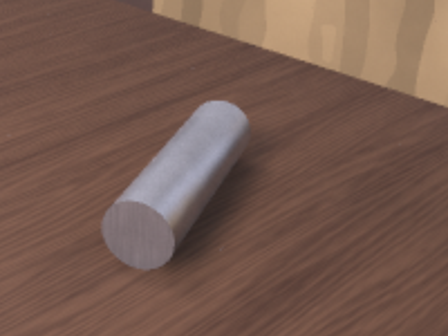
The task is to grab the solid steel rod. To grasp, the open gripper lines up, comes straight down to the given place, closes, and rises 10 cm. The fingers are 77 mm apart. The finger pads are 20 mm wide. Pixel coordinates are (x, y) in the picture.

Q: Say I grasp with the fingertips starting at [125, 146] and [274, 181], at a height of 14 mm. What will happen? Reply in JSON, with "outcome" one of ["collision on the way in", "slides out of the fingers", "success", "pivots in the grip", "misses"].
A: {"outcome": "success"}
